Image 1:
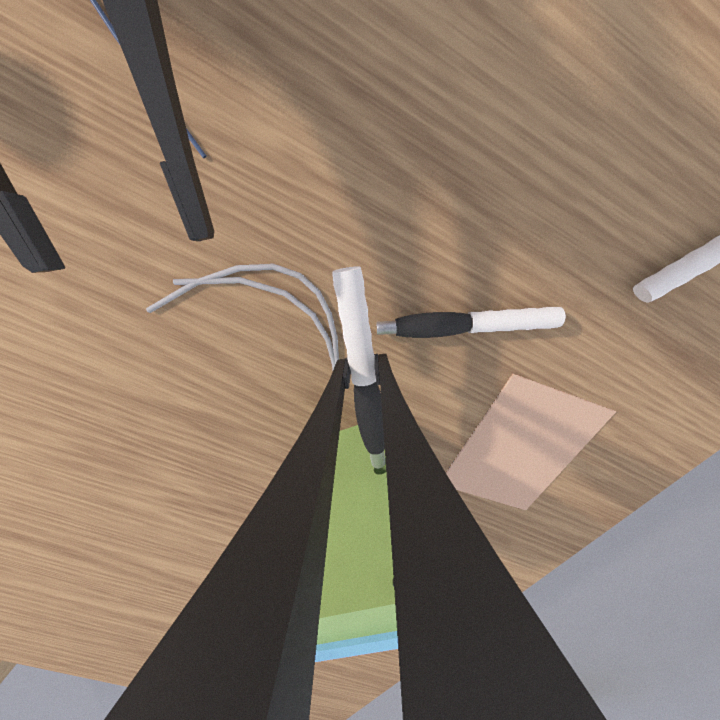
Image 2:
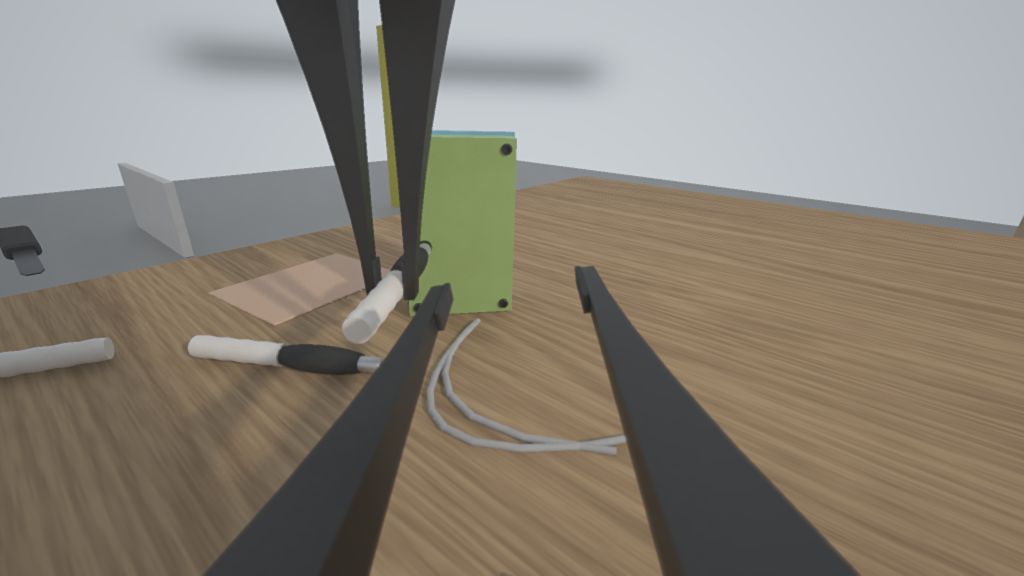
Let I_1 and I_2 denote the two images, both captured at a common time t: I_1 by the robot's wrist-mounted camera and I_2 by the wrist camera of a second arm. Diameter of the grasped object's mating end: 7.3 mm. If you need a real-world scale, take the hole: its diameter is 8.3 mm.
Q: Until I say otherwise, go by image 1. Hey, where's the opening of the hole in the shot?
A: (381,467)

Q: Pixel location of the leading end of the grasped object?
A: (378,463)

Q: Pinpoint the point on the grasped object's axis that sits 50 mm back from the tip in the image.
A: (364,378)

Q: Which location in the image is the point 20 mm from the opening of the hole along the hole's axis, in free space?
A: (366,439)

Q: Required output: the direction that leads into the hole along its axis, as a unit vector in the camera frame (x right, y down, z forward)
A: [0.38, 0.84, 0.39]

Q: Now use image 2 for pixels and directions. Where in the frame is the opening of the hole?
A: (424,247)

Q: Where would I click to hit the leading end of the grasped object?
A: (424,249)

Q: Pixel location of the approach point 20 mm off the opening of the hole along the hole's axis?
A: (424,259)

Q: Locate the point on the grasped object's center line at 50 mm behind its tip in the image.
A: (396,282)

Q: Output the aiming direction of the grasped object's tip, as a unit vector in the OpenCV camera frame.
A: [0.06, -0.38, 0.92]

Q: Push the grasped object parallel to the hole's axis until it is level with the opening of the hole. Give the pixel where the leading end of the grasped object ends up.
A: (424,247)

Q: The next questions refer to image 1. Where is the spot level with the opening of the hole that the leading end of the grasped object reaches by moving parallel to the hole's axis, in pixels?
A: (381,468)

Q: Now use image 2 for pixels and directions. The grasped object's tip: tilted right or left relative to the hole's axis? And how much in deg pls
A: right, 14.0 deg

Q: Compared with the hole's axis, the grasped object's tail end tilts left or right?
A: left

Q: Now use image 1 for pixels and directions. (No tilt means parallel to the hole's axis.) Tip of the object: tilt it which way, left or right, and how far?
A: 13.0° to the right

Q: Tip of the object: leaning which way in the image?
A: Left
